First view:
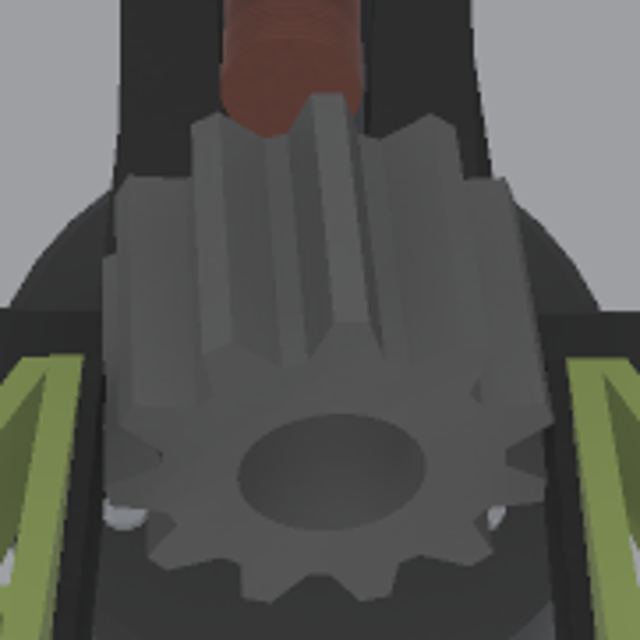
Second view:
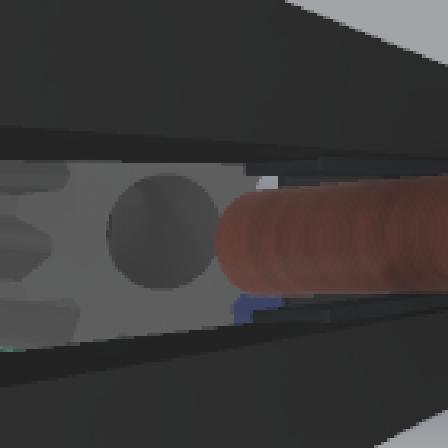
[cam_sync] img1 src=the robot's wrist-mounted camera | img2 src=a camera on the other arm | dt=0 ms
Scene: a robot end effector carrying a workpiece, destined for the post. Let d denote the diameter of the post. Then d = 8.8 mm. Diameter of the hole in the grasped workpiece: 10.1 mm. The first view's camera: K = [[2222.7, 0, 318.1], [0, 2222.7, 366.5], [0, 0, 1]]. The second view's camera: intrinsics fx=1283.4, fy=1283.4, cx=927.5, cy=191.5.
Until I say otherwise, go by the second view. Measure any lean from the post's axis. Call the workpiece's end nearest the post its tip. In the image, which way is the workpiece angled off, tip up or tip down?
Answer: Tip down
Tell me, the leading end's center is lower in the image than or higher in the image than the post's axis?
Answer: higher
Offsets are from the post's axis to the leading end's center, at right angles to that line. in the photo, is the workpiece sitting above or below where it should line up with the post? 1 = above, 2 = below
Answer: 1
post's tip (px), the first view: (291, 92)
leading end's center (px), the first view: (311, 248)
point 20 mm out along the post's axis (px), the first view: (285, 333)
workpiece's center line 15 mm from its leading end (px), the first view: (329, 449)
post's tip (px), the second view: (265, 242)
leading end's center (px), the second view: (165, 232)
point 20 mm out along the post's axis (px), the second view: (121, 249)
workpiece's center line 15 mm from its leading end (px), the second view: (66, 225)
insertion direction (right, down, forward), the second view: [0.88, -0.05, -0.46]
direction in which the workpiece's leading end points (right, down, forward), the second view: [0.89, 0.03, -0.46]
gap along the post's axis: 13.3 mm
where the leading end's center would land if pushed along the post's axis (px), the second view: (264, 226)
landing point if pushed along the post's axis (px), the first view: (313, 93)
